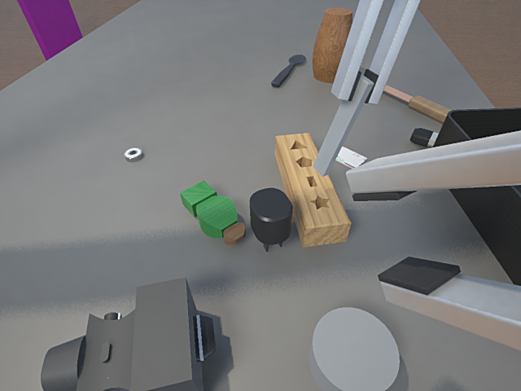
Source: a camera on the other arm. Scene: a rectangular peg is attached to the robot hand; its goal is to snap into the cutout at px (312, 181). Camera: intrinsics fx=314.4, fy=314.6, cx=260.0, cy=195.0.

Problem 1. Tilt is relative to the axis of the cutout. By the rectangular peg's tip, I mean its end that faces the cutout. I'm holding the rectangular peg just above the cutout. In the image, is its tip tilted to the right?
No
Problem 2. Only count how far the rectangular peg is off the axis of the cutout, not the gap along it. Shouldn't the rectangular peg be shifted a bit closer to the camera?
No
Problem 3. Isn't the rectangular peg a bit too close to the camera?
Yes
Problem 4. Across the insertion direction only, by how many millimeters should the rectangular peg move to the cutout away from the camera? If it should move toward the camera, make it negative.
+14.5 mm
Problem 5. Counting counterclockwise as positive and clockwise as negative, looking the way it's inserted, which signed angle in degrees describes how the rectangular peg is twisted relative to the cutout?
24.9°
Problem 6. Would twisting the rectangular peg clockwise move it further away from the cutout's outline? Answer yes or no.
No
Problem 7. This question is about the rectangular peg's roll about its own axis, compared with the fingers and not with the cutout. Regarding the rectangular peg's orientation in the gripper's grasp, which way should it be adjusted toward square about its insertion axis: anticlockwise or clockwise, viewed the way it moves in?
Clockwise
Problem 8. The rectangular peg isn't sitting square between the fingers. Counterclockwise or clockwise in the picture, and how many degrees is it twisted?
Counterclockwise, 24.9°
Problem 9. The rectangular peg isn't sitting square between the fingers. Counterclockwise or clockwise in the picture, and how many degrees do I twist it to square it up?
Clockwise, 24.9°
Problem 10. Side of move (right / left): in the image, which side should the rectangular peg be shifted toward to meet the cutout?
Left
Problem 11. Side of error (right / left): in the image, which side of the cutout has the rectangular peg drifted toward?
Right
